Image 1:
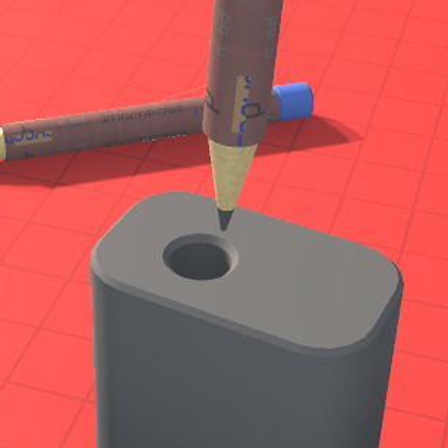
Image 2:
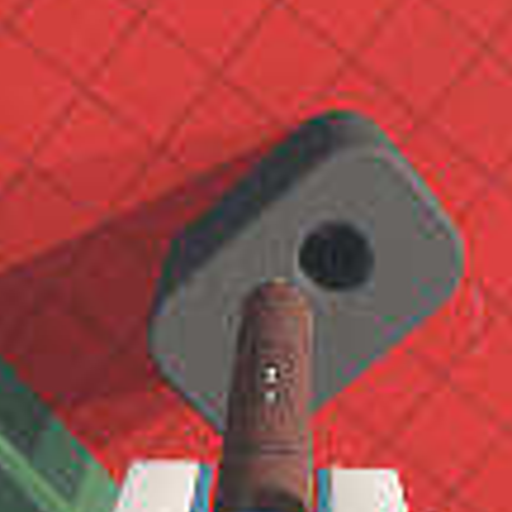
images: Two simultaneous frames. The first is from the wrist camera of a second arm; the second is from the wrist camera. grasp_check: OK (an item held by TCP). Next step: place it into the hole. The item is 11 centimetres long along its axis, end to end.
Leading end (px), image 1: (223, 229)
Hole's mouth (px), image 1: (200, 256)
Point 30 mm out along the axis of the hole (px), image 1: (205, 114)
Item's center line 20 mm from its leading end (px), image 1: (234, 130)
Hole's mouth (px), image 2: (332, 260)
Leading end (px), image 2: (277, 278)
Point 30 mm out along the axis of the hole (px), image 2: (344, 305)
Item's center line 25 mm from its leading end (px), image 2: (274, 325)
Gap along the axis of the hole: 13 mm
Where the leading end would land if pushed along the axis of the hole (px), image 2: (276, 260)
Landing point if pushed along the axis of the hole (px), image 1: (220, 287)
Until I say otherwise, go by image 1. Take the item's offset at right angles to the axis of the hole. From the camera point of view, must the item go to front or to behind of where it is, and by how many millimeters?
To behind, 9 mm
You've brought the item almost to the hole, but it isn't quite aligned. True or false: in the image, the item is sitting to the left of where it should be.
False
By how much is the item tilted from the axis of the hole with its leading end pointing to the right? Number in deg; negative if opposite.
-3
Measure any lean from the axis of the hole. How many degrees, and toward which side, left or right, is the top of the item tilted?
3 degrees, right
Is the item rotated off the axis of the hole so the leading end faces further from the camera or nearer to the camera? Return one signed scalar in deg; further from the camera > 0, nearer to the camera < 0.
+1
